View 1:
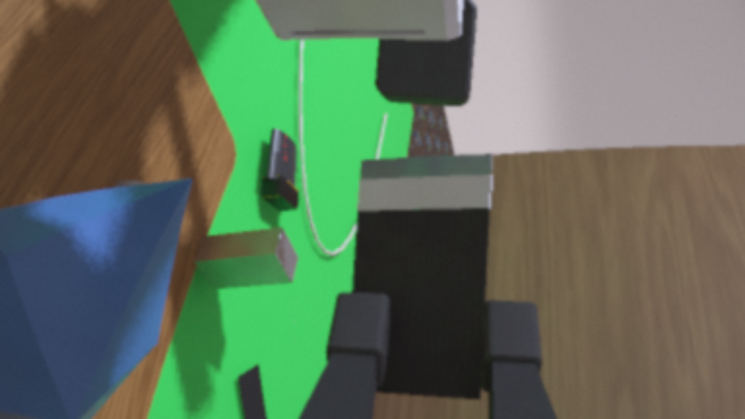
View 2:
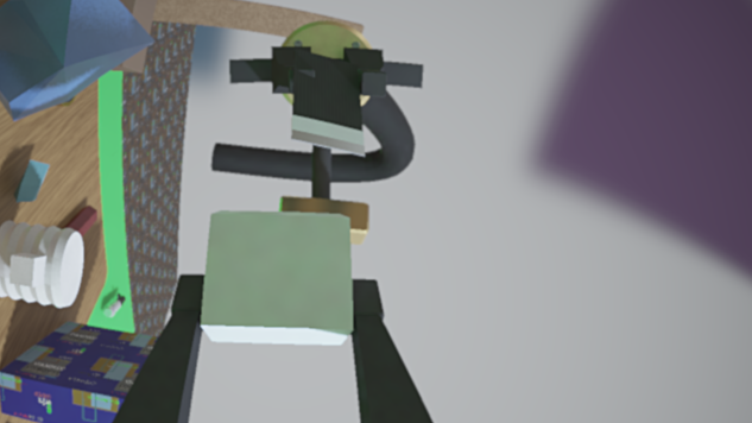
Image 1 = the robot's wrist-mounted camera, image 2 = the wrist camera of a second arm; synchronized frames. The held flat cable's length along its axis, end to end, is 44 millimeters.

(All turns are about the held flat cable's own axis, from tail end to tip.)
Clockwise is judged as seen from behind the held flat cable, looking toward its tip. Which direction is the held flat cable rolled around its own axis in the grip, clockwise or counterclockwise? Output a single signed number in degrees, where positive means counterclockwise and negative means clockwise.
19

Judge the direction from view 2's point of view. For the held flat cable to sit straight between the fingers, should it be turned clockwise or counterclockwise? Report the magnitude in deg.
Counterclockwise, 19°

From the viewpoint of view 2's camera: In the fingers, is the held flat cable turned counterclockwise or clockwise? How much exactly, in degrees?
Clockwise, 19°

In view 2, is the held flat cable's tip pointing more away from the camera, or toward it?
Toward
